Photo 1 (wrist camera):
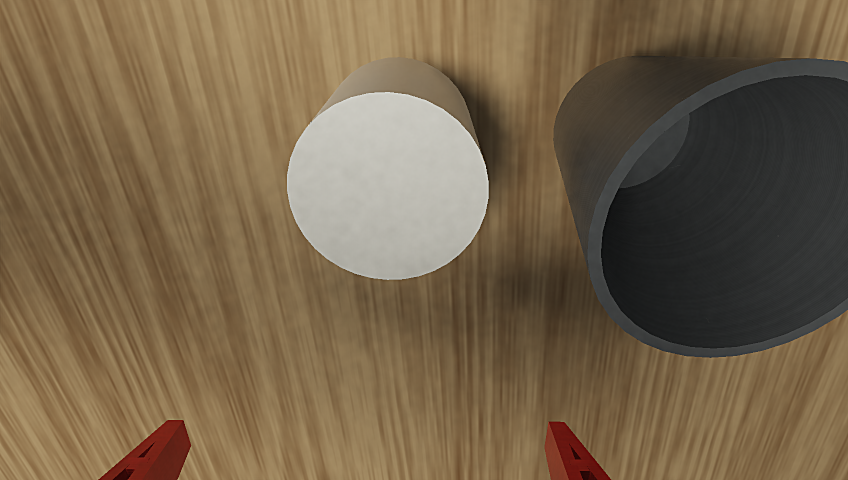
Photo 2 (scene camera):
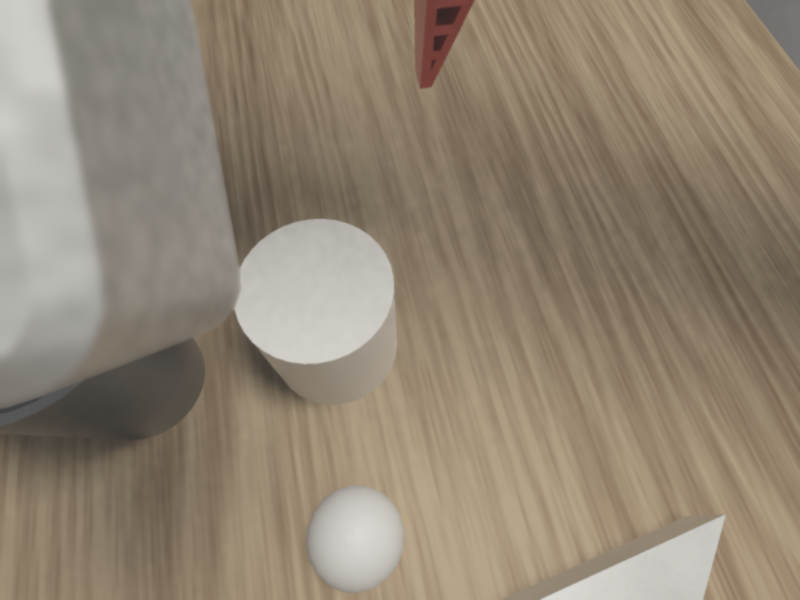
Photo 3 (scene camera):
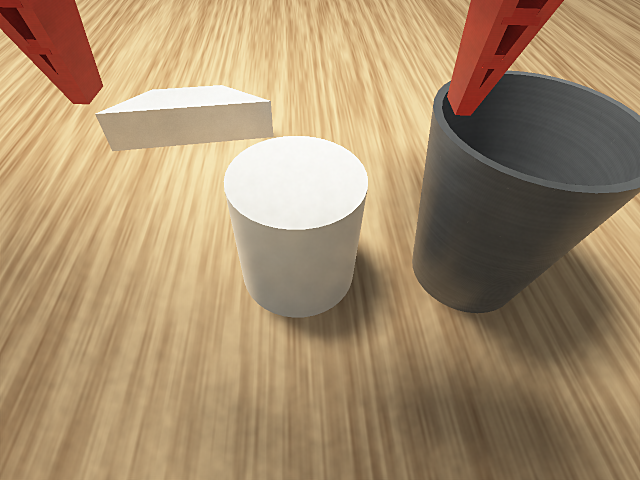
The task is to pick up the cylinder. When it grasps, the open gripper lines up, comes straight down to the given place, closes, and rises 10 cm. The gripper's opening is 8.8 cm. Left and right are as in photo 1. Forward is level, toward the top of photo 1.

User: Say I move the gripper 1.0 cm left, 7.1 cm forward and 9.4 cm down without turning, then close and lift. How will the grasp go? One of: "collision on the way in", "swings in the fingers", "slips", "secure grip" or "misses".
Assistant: slips

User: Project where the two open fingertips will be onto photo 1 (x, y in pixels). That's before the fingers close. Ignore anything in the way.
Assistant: (226, 68) and (481, 69)

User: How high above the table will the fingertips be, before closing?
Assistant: 3.0 cm
